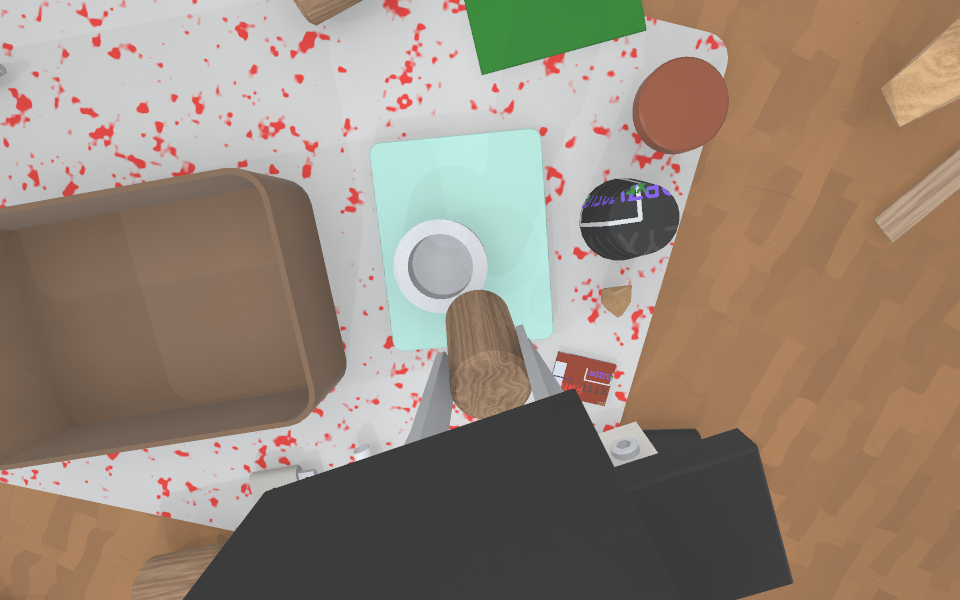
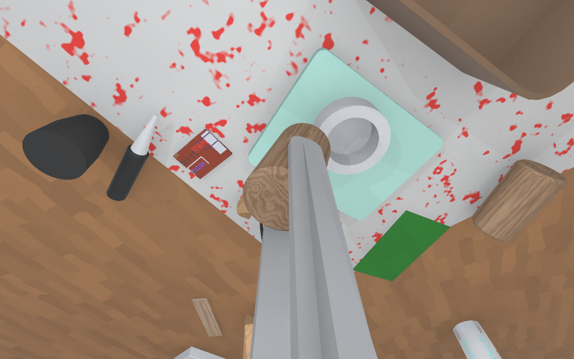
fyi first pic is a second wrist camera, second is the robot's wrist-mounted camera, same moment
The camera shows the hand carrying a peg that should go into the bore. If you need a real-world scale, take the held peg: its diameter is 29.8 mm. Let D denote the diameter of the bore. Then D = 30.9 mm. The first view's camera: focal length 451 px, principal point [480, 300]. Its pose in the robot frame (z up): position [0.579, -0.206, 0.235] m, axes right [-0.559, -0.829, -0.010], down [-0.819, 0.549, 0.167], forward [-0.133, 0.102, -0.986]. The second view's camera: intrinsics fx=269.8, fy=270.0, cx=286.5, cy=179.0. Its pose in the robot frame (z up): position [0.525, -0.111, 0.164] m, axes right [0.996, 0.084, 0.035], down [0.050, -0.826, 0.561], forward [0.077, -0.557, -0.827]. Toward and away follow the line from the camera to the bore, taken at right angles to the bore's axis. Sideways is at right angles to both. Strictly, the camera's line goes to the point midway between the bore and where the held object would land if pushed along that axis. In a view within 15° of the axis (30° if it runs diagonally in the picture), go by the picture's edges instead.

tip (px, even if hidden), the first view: [477, 317]
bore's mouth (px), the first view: [440, 267]
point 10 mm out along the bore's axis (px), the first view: [438, 269]
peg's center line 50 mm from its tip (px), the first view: [490, 379]
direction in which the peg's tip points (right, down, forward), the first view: [-0.10, -0.42, 0.90]
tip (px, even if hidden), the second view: [304, 147]
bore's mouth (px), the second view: [352, 142]
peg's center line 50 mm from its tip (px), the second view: [281, 194]
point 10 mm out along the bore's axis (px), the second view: [356, 150]
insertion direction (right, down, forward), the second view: [-0.04, -0.56, 0.83]
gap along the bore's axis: 0.64 cm
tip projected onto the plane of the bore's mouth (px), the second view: [303, 142]
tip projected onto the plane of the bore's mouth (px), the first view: [477, 314]
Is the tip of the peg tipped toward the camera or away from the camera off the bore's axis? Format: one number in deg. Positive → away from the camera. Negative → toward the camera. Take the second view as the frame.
10.4
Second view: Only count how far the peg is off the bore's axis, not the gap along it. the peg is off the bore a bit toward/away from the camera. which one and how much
toward, 11.5 mm
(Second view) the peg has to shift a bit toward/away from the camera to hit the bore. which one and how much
away, 11.5 mm
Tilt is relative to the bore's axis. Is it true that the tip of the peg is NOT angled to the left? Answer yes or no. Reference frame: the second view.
yes
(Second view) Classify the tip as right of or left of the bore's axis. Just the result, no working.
left
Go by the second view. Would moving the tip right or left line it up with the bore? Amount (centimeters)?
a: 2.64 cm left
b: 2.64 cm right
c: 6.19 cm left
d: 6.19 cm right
b
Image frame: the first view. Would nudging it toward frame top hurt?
No
